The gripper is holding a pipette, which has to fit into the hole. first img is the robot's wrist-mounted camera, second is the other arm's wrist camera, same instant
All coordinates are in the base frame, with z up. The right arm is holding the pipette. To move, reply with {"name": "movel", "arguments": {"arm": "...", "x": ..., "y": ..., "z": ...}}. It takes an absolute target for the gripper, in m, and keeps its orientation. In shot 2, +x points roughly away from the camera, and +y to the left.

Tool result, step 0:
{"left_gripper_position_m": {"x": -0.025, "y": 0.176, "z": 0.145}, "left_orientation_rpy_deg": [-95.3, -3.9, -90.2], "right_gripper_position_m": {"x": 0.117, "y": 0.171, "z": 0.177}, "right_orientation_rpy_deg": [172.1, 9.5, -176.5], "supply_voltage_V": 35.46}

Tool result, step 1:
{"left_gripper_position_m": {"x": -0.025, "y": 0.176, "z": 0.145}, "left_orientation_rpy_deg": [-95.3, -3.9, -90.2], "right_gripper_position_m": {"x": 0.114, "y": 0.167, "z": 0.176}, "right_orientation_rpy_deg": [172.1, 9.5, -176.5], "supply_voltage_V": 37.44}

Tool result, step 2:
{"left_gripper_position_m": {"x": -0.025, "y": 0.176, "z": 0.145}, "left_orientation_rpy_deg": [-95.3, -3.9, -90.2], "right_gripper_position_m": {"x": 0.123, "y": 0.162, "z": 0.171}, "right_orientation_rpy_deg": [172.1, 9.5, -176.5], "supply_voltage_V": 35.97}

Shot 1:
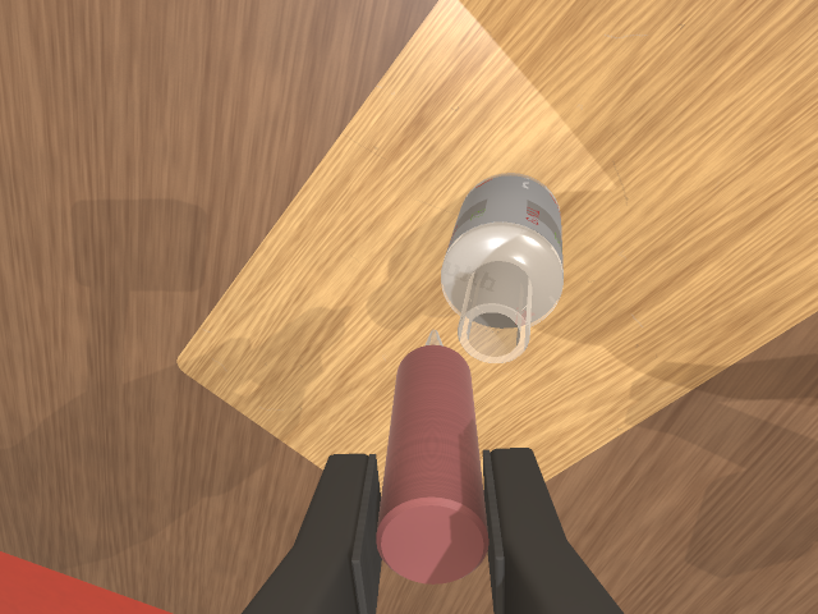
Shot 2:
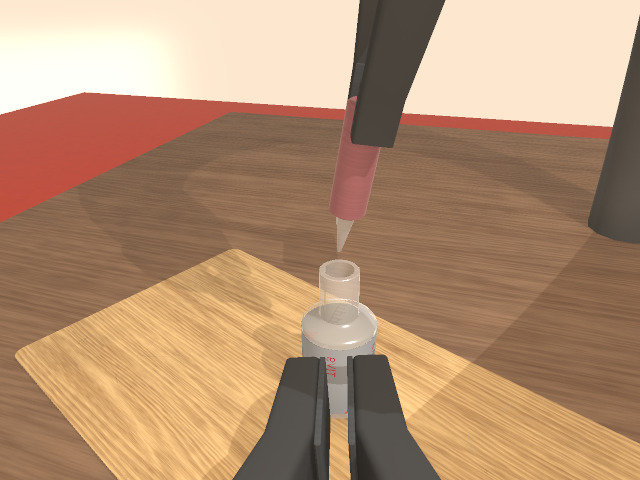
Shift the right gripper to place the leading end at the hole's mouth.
{"name": "movel", "arguments": {"arm": "right", "x": 0.104, "y": 0.162, "z": 0.170}}
